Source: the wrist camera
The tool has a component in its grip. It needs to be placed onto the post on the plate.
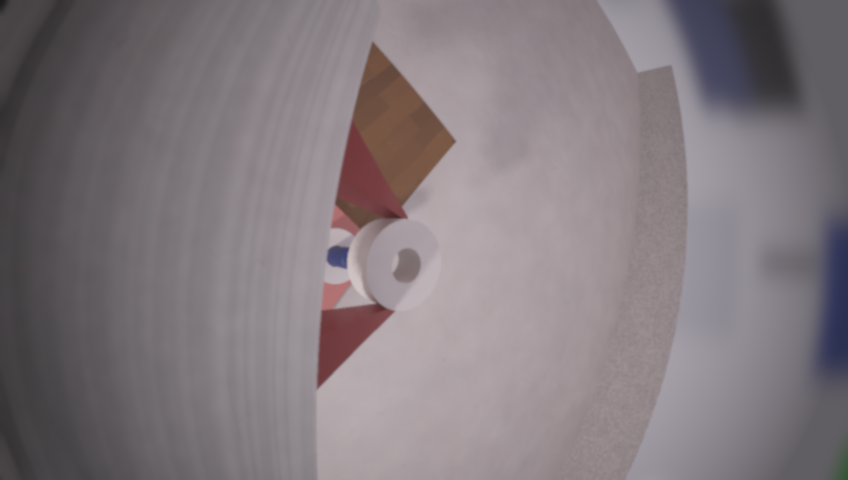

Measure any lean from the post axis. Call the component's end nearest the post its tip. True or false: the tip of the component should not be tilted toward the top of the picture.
True
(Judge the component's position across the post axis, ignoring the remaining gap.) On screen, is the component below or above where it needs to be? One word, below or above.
above
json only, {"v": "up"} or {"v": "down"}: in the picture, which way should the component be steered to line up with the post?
{"v": "down"}
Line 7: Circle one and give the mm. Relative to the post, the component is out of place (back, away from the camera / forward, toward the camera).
Forward, toward the camera, 1.9 mm
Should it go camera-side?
No.
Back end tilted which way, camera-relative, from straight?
Away from the camera.
